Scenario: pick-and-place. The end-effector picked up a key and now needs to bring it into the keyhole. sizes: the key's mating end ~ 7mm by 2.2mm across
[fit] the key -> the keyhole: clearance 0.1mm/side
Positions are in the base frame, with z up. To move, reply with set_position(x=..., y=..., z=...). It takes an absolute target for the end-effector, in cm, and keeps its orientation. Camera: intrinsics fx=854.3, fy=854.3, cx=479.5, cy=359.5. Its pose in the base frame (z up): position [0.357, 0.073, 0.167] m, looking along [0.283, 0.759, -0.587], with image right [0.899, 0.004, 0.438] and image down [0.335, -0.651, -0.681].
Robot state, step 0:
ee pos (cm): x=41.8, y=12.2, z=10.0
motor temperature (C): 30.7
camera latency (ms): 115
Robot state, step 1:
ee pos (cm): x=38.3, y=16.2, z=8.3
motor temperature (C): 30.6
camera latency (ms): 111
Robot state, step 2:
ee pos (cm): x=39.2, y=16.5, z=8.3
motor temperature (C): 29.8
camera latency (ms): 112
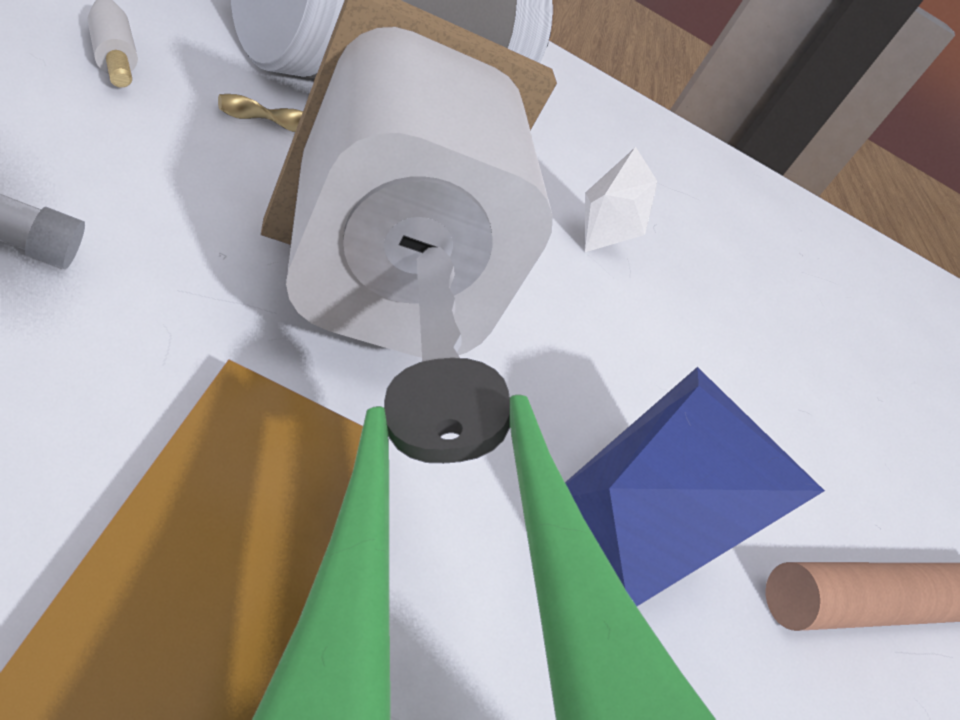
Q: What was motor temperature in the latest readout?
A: 29.8 C
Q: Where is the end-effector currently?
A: x=39.2, y=16.5, z=8.3
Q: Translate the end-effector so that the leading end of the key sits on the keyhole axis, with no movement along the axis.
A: set_position(x=38.9, y=16.5, z=8.3)
